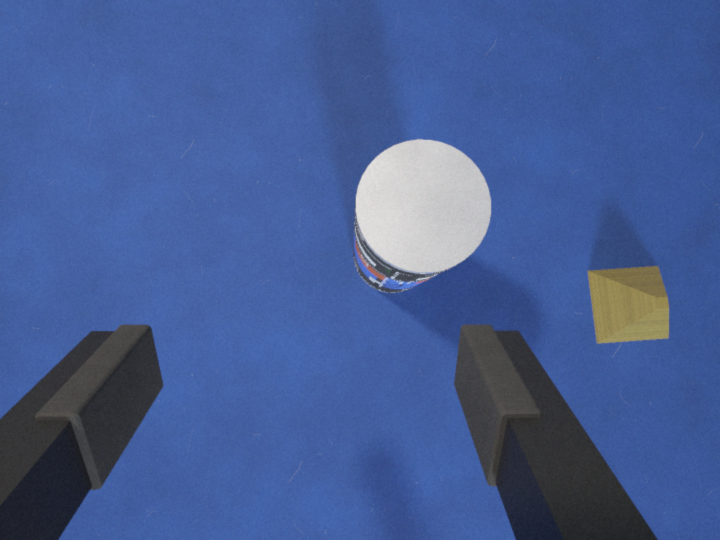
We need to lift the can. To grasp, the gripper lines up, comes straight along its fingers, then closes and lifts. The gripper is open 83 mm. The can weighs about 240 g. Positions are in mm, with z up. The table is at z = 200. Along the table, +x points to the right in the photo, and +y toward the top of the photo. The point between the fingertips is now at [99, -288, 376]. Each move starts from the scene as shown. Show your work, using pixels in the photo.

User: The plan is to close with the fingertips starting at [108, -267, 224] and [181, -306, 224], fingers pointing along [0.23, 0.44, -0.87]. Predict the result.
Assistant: Open fingertips: [346, 302] and [463, 364]
Their height above the table: 24 mm
Way in: clear.
Between the pads: nothing. They close 12 mm to the side of it.
Answer: The fingers miss it, and close on air.

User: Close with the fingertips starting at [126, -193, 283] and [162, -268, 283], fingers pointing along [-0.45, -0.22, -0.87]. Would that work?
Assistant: Open fingertips: [380, 154] and [453, 299]
Their height above the table: 83 mm
Way in: clear.
The fingers overlap it by 54 mm from their tips.
Width at the pads: 52 mm
Once gripped, the pads press on it head-on.
Weight: about 240 g
Center of mass: [403, 236]
The pads can hold that.
Answer: Yes.

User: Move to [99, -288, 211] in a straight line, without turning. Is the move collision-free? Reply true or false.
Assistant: Path of the gripper's tip: [308, 356] to [333, 334]
Height above the table: 176 mm to 11 mm
Nothing is in the way.
Answer: true

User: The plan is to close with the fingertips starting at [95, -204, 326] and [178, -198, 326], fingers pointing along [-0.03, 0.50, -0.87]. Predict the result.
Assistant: Open fingertips: [312, 140] and [510, 129]
Their height above the table: 126 mm
Way in: clear.
The fingers overlap it by 15 mm from their tips.
They meet a corner or a slope.
That's too steep for friction to hold.
Answer: It slips out as the fingers close.

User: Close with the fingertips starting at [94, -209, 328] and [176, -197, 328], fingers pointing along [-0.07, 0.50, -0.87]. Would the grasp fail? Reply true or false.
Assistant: Open fingertips: [309, 149] and [508, 124]
Their height above the table: 128 mm
Way in: clear.
The fingers overlap it by 12 mm from their tips.
They meet a corner or a slope.
That's too steep for friction to hold.
Answer: true

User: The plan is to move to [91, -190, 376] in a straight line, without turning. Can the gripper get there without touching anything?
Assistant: Path of the gripper's tip: [308, 356] to [285, 30]
Height above the table: 176 mm to 176 mm
Nothing is in the way.
Answer: Yes
